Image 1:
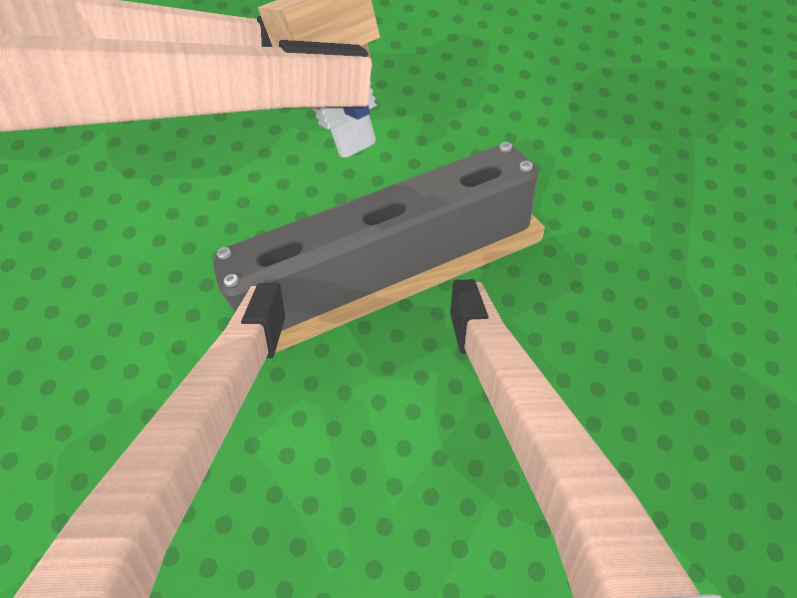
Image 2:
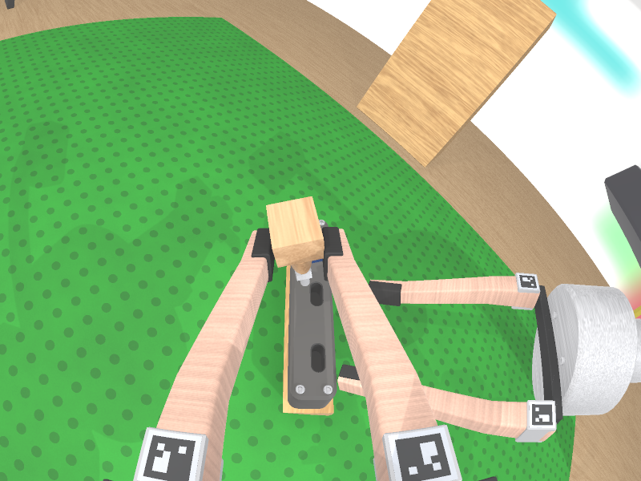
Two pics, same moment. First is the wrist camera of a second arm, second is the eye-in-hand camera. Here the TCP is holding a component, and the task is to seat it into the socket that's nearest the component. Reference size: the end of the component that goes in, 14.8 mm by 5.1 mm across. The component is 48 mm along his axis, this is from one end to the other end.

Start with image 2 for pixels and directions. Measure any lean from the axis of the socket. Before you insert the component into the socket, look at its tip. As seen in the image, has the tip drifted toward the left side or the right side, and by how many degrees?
The right side, 10 degrees

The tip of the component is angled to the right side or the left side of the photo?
It is angled to the right side.

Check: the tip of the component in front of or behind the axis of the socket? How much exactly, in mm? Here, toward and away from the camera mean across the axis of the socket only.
4.3 mm in front

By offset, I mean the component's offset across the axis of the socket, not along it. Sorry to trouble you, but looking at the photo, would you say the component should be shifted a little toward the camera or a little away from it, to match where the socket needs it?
away

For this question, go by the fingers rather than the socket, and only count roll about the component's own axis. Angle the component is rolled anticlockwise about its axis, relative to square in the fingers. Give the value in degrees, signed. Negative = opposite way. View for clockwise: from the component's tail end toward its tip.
10

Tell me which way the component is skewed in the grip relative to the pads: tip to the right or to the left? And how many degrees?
4 degrees right

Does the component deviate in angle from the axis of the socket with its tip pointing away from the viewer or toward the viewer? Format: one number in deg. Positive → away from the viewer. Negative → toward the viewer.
5

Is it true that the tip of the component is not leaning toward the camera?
Yes

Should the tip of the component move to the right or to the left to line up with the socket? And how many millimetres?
9.7 mm right

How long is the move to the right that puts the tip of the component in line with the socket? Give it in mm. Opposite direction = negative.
9.7

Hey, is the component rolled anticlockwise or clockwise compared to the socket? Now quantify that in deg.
10 degrees anticlockwise

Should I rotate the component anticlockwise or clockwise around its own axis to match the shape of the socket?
Clockwise
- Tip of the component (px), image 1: [358, 148]
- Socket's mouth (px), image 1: [384, 213]
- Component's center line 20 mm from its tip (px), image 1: [340, 91]
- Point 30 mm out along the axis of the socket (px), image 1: [372, 145]
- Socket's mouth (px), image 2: [316, 293]
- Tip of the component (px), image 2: [303, 275]
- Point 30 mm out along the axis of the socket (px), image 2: [323, 266]
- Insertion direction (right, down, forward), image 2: [-0.14, 0.63, 0.76]
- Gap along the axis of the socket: 23.7 mm
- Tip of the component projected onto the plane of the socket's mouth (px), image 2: [300, 296]
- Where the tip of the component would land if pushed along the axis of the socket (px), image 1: [368, 199]
